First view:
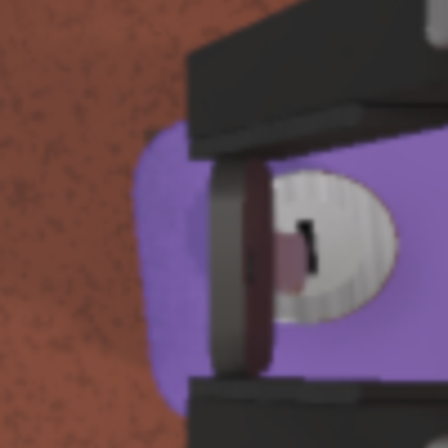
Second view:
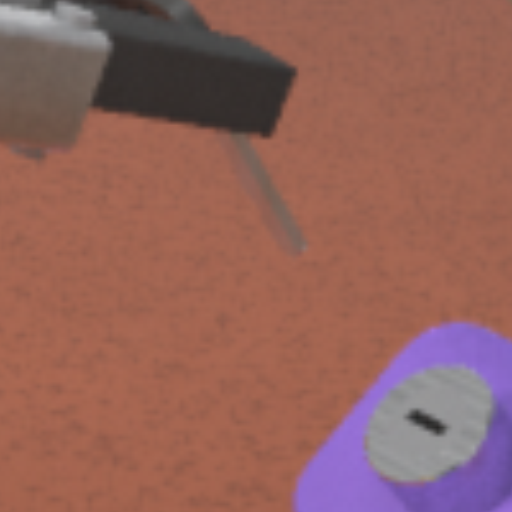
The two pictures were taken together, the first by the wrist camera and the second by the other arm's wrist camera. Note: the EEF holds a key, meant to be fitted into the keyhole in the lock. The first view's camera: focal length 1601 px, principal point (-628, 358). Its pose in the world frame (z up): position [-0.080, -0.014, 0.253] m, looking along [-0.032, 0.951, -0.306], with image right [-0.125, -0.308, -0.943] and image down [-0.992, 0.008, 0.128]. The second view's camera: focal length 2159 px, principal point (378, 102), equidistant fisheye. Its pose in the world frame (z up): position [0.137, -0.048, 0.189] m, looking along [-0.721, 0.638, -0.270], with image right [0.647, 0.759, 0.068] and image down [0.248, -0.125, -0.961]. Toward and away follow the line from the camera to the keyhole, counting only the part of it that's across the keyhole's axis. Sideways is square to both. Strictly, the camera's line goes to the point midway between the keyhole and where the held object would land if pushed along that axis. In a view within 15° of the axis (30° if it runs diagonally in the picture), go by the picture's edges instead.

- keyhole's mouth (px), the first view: (307, 247)
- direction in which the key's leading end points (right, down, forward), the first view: [0.60, -0.05, 0.80]

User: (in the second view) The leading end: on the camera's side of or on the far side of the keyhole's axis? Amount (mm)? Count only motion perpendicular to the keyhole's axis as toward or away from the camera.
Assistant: far side, 1.0 mm

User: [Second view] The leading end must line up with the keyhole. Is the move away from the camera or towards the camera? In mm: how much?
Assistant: towards, 1.0 mm
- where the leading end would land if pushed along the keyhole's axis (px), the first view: (305, 254)
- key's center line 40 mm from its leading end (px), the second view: (181, 54)
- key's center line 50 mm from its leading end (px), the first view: (230, 268)

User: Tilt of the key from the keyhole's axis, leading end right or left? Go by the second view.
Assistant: left
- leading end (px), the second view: (294, 251)

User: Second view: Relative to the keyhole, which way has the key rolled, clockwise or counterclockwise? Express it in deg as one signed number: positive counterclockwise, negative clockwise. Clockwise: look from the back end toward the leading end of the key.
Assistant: -5
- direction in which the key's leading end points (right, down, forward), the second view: [0.35, 0.69, 0.63]
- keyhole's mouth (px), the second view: (427, 422)
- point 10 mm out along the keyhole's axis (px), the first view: (306, 250)
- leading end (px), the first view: (297, 267)
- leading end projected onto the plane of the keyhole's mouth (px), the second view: (424, 418)
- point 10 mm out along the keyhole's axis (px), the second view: (399, 386)
